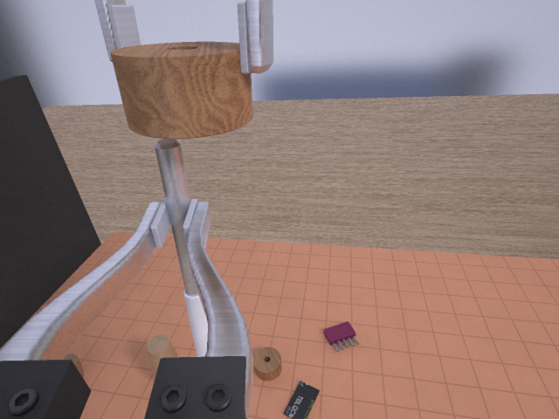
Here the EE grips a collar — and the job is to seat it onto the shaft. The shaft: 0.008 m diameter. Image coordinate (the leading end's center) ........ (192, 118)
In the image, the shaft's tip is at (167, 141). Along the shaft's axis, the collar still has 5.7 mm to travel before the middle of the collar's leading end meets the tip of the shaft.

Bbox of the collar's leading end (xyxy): [128, 103, 253, 139]
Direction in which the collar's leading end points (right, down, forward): [0.02, 0.85, 0.53]
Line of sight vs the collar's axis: 74°
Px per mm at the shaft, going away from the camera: 1.1
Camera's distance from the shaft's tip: 11.0 cm
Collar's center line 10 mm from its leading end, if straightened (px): (187, 84)
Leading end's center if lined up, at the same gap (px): (163, 122)
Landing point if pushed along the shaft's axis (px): (194, 136)
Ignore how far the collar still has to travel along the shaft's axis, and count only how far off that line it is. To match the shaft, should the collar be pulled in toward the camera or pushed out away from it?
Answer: Pulled in
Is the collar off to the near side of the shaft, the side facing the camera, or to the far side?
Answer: far
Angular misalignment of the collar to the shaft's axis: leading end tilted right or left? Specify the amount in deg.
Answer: 0°
